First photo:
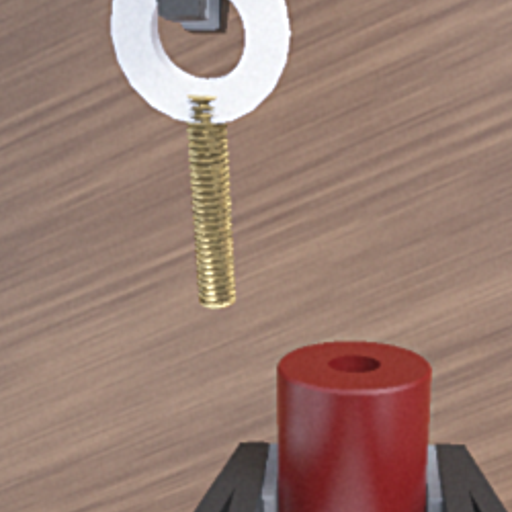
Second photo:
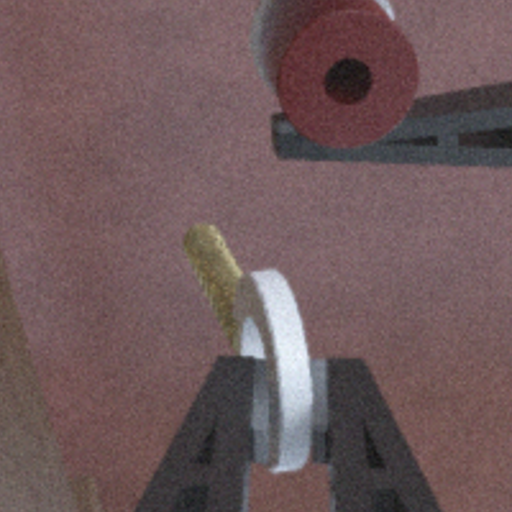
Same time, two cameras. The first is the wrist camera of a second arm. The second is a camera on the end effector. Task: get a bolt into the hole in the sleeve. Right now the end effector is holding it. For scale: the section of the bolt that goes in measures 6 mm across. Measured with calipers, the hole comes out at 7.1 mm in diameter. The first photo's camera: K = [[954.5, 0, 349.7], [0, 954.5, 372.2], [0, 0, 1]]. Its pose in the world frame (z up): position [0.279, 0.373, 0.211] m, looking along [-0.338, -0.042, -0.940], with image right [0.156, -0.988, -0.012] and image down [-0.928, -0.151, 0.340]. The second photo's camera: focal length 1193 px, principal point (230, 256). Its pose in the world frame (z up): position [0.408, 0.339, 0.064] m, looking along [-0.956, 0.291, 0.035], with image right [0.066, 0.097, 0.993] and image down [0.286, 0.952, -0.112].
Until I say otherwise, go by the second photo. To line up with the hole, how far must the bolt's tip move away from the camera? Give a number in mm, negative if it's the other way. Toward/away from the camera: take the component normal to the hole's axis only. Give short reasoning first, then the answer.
The second photo: tip at (201, 240), hole at (348, 81)
The first photo: tip at (217, 301), hole at (354, 363)
Let g be the gap along the axis, d the offset away from the second photo's camera, and s the offset to the right in the second photo
s ≈ -27.7 mm
In the second photo it looks 9.0 mm out along the axis: 0.33 g + 0.92 d + 0.23 s = 9.0
In the first photo it looks 9.4 mm out along the axis: 0.94 g - 0.07 d - 0.32 s = 9.4
Solving: g = 1.8 mm, d = 16.1 mm
=> -16.1
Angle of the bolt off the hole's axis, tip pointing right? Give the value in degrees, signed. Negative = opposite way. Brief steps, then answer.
Tip at (201, 240)
50 mm back along its center line: (291, 412)
If it were straight, that would be at (225, 421)
The difference has a component of 64.8 px right
At about 8.86 px/mm, that's 64.8 / 8.86 = 7.3 mm
Its back end leans asin(7.3 / 50) = 8° that way, so its tip points left
=> -8
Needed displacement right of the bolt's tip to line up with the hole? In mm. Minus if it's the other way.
27.7
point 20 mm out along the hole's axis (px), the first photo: (357, 215)
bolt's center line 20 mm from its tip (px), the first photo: (209, 176)
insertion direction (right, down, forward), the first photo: [-0.02, 0.94, 0.34]
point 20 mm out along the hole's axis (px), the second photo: (374, 125)
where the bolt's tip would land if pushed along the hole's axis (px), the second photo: (200, 236)
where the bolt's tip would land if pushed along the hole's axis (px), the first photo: (217, 311)
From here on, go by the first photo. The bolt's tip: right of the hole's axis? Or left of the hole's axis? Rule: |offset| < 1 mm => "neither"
left
